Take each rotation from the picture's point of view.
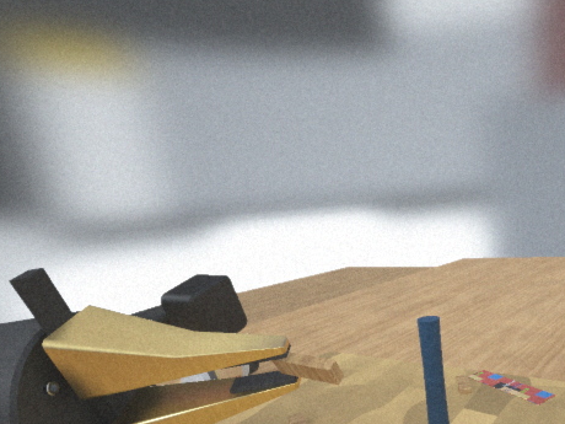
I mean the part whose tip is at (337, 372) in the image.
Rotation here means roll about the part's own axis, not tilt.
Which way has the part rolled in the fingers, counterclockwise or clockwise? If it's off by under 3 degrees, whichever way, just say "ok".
counterclockwise
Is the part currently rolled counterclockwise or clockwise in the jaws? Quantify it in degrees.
16 degrees counterclockwise
